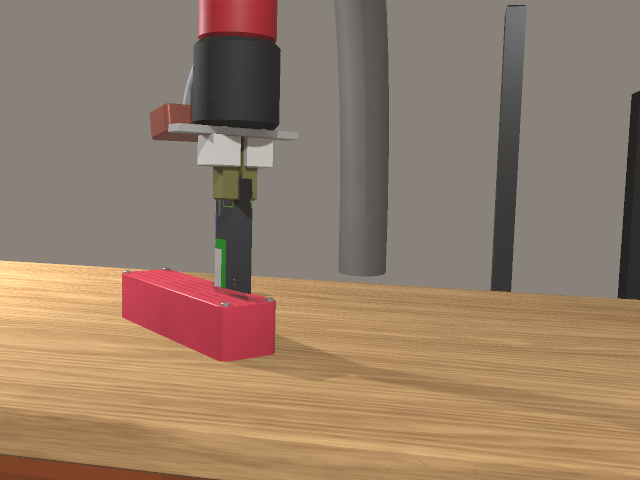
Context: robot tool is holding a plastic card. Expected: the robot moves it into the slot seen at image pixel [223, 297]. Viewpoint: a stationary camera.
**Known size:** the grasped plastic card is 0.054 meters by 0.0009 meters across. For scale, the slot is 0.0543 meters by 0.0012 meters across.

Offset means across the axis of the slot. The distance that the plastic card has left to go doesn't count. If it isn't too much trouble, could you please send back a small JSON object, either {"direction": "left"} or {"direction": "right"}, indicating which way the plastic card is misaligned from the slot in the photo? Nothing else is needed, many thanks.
{"direction": "right"}
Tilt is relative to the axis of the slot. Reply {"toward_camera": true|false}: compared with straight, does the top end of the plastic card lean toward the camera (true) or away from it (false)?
{"toward_camera": false}
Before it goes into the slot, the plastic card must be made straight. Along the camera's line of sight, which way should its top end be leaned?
Toward the camera
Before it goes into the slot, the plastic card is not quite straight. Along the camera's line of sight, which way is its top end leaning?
Away from the camera
